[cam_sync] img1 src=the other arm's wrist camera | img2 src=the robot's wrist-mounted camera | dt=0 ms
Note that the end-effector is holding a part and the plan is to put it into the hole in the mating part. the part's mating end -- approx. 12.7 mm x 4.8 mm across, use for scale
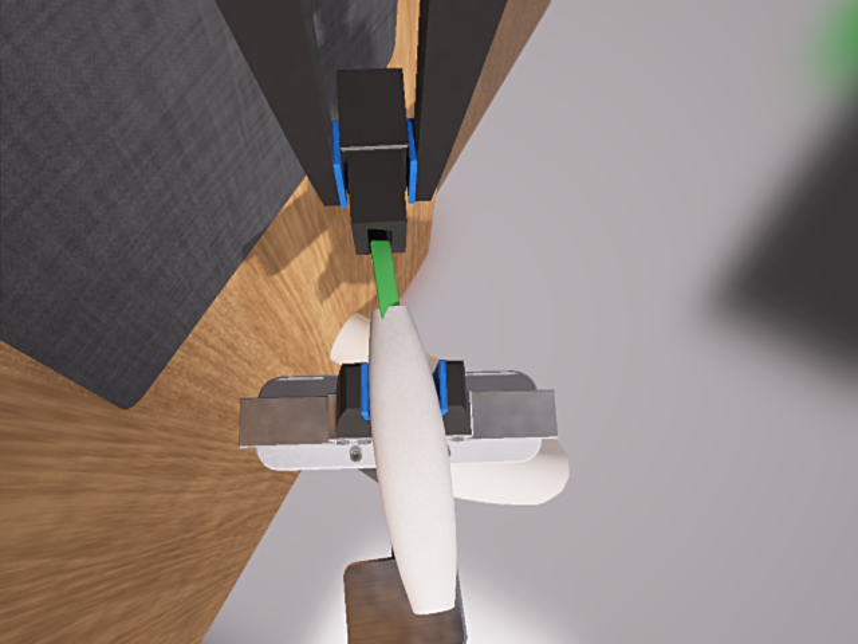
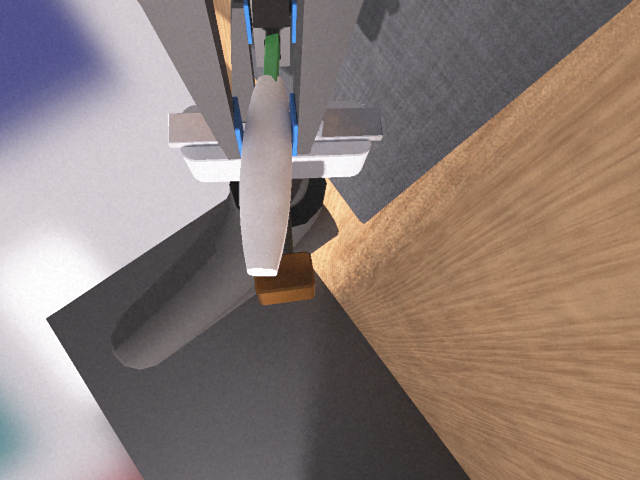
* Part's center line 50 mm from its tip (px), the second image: (266, 174)
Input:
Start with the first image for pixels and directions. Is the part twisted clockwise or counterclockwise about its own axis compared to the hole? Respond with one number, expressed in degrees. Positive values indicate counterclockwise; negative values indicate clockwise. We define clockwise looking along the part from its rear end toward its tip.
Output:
0.0
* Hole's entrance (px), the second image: (272, 48)
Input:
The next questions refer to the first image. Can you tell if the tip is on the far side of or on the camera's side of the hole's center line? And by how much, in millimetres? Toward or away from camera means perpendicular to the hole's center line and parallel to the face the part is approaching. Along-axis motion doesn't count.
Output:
Far side, 3 mm
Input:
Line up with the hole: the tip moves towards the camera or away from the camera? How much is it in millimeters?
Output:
Towards, 3 mm
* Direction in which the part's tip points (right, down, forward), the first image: [-0.15, -0.97, 0.21]
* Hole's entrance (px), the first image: (380, 239)
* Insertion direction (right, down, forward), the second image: [-0.06, -0.96, 0.26]
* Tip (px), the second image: (272, 45)
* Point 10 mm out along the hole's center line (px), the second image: (273, 72)
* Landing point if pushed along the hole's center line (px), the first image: (380, 243)
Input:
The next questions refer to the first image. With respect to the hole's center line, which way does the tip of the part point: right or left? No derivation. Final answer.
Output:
Left
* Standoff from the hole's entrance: 1 mm
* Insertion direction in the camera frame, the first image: [-0.07, -0.97, 0.22]
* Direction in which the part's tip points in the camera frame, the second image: [0.02, -0.96, 0.27]
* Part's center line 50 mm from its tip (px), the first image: (410, 454)
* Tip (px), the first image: (380, 248)
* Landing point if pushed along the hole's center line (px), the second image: (272, 42)
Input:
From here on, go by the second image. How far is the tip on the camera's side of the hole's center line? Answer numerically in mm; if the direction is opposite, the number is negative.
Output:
3
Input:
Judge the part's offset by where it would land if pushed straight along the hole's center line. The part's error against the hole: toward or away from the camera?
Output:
Toward
